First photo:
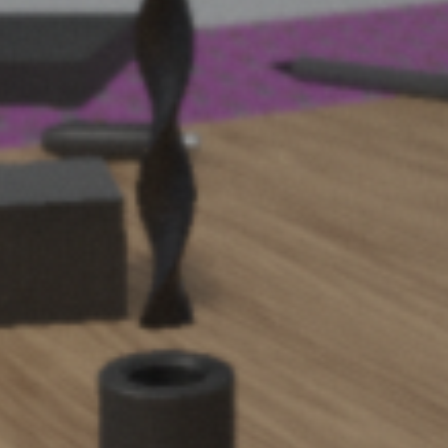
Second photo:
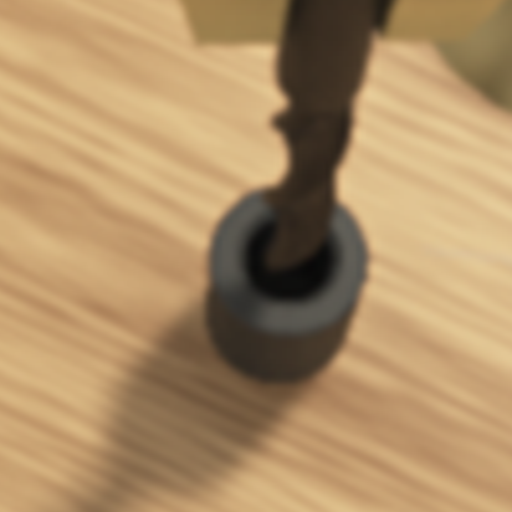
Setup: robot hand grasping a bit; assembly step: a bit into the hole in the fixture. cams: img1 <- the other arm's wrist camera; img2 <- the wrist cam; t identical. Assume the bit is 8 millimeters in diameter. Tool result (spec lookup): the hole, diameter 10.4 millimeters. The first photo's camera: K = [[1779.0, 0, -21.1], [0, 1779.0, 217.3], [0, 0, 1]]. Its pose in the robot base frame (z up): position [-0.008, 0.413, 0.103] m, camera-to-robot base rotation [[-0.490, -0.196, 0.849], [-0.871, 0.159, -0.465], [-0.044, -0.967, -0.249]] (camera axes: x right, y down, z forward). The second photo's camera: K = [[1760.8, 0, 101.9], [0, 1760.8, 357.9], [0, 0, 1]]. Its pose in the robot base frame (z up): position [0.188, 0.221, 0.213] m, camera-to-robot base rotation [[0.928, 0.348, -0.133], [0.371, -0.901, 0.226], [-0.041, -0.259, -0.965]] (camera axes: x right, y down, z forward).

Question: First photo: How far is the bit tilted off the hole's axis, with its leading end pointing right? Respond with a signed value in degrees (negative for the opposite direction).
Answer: -1
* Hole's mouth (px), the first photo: [166, 371]
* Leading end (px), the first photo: [166, 325]
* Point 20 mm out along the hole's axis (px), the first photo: [163, 225]
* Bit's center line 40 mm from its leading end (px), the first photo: [164, 24]
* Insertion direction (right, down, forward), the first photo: [0.04, 0.97, 0.25]
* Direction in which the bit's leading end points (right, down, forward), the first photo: [0.03, 0.97, 0.25]
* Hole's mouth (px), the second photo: [288, 256]
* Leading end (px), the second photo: [291, 240]
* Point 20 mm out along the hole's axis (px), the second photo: [300, 195]
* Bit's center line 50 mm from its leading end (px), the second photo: [324, 46]
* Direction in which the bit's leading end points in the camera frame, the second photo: [0.05, 0.26, 0.97]
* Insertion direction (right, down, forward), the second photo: [0.04, 0.26, 0.96]
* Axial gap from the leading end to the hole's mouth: 6.4 mm
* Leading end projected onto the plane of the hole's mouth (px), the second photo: [288, 259]
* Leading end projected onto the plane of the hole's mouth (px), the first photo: [167, 370]
